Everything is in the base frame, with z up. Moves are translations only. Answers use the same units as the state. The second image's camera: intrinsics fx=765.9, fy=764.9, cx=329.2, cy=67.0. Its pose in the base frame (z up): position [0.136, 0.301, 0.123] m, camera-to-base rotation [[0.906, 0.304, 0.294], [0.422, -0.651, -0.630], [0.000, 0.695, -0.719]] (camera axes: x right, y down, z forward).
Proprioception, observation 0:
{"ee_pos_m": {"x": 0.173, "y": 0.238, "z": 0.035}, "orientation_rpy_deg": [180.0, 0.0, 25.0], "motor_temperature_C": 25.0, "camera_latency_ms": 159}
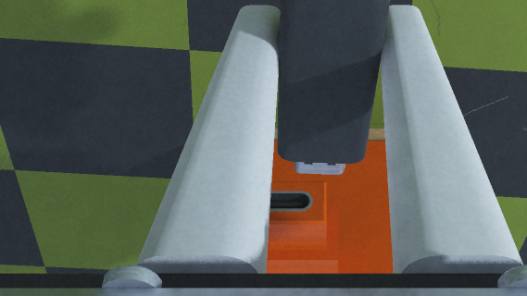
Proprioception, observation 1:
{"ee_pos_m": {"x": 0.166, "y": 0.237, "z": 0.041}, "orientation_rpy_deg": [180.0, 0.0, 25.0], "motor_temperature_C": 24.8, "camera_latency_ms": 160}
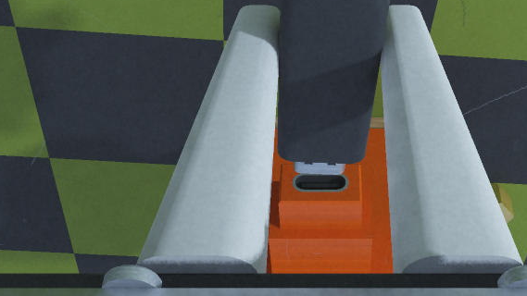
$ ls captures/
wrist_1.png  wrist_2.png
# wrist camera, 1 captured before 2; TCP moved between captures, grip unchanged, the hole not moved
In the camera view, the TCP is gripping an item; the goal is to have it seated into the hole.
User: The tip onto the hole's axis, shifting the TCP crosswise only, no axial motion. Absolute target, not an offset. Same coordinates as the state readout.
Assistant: {"x": 0.166, "y": 0.237, "z": 0.035}
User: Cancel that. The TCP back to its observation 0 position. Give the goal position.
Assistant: {"x": 0.173, "y": 0.238, "z": 0.035}
